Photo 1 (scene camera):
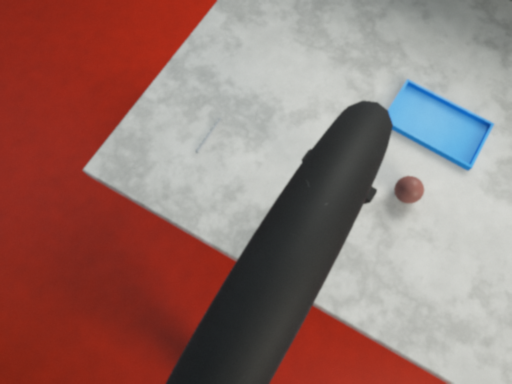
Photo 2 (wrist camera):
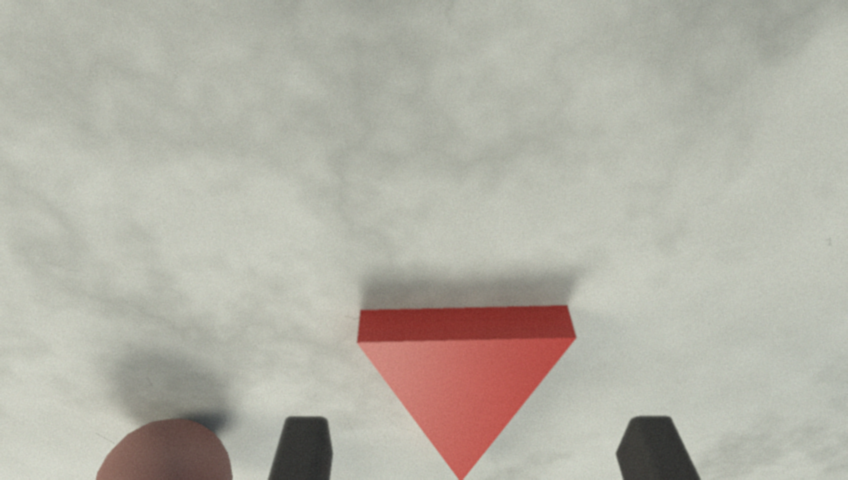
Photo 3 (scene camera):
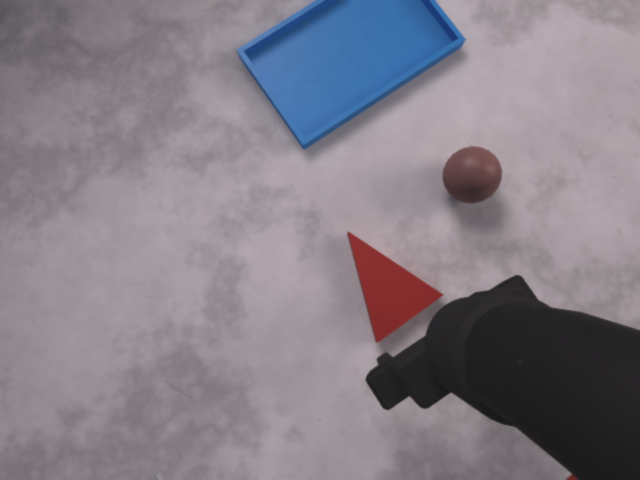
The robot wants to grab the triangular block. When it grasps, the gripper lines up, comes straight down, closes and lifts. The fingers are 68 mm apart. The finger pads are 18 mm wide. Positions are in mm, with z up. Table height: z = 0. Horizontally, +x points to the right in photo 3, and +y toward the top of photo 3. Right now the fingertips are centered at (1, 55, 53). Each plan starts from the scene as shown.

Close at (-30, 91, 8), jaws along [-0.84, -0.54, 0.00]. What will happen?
It's held firmly, and lifts cleanly.

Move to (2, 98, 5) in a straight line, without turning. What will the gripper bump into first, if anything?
The triangular block

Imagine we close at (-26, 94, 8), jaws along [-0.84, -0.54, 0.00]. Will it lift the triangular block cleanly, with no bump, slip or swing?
Yes
